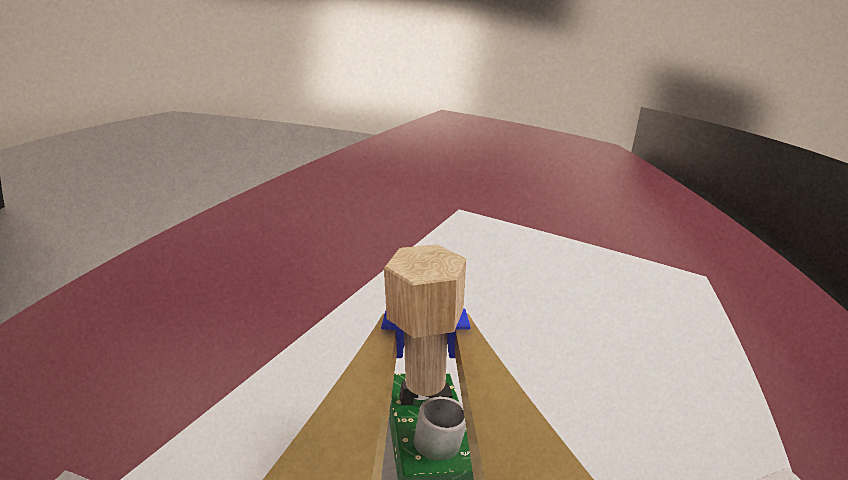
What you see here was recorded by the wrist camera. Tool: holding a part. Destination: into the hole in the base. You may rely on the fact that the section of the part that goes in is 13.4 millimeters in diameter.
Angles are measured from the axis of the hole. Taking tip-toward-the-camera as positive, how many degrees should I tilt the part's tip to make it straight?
5 degrees

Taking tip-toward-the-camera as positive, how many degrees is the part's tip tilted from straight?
-5 degrees

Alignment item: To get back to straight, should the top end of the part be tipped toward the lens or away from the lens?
The top end should be tipped 5° away from the lens.

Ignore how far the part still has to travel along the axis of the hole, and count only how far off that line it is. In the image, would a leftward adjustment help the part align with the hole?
No

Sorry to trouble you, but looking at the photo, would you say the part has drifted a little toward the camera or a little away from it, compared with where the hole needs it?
away

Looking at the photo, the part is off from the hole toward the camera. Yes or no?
No

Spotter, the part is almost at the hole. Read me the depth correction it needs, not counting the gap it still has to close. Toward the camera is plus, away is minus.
+6.7 mm

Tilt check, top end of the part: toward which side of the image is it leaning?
Left

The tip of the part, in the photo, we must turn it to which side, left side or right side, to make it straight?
left

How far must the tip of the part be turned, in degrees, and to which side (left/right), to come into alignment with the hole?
7 degrees, left
